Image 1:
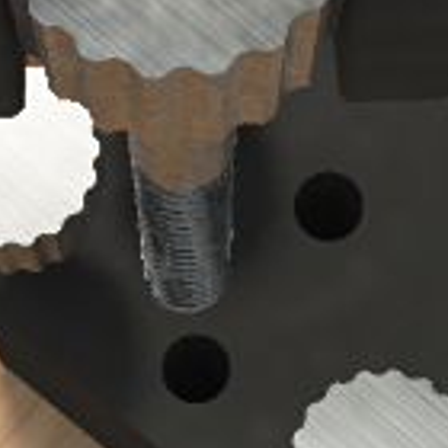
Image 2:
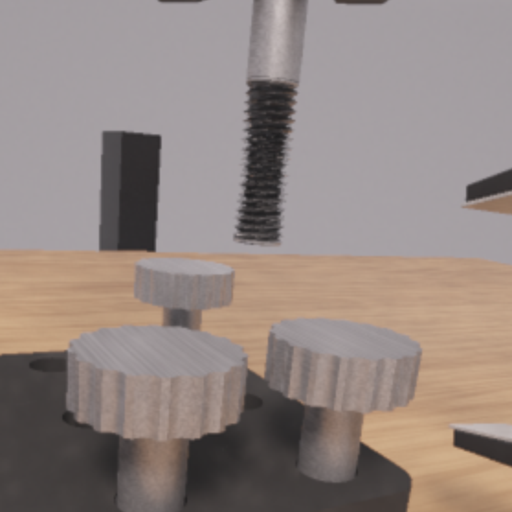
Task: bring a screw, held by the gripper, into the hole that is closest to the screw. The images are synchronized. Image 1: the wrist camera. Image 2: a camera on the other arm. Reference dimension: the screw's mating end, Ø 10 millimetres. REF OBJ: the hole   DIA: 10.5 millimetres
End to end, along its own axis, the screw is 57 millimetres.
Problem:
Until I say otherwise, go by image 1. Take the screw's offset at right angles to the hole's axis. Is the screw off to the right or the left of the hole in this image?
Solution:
The left

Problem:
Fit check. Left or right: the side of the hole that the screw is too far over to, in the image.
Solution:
Left

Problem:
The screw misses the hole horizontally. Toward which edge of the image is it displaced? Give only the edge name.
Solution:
left
